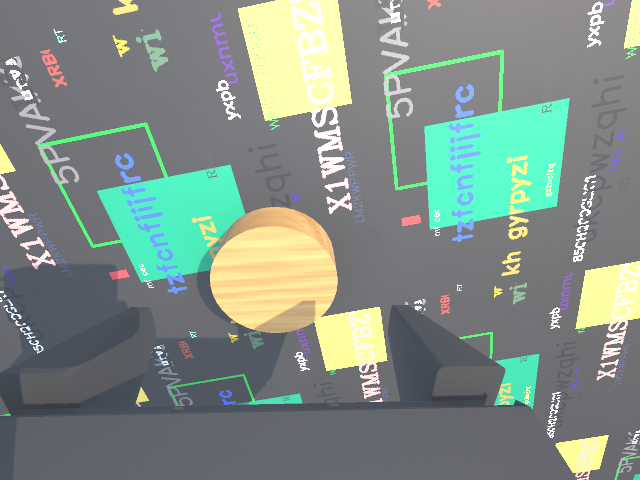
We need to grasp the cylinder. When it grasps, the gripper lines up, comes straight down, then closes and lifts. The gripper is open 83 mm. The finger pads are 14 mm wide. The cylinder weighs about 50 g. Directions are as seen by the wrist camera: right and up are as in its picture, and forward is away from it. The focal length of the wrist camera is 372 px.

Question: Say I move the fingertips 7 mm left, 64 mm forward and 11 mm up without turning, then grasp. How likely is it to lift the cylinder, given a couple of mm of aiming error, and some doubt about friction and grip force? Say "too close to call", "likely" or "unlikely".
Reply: likely

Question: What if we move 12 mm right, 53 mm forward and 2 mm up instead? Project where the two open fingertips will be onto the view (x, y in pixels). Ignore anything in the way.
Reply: [227, 294] and [393, 293]

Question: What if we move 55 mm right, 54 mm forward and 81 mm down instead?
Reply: [313, 462] and [477, 457]

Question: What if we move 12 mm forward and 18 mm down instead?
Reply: [167, 361] and [383, 358]

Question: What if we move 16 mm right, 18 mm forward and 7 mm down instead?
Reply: [213, 328] and [419, 326]
